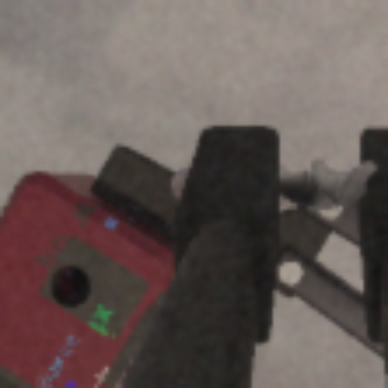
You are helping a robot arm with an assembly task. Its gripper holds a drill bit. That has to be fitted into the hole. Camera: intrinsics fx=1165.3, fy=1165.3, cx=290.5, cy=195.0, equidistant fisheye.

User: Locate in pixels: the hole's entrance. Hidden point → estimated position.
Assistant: [69, 286]
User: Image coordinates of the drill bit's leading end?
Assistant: [188, 184]
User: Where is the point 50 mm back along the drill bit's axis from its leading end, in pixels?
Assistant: [273, 184]
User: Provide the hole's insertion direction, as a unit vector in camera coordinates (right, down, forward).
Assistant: [0.02, -0.01, 1.00]
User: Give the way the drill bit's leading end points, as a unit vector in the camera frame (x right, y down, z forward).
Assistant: [-0.32, -0.01, 0.95]
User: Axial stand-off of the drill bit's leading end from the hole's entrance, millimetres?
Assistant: Unclear when looking along the axis: probably 0 to 21 mm. A side view would help.
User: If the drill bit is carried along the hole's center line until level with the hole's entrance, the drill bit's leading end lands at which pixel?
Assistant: [192, 184]
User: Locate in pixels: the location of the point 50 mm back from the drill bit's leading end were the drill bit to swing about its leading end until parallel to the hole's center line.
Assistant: [147, 184]
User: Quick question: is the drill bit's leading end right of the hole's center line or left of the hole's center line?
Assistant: Right
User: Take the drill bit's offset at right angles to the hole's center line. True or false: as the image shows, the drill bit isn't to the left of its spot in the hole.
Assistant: True
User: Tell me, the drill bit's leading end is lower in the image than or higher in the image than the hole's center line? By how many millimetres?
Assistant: Higher, 19.1 mm
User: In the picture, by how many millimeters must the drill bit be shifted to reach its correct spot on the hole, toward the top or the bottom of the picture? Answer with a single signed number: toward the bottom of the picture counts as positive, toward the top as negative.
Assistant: +19.1 mm
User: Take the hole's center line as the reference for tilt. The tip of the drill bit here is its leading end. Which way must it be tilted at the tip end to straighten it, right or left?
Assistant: right
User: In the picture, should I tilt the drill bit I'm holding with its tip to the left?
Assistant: No
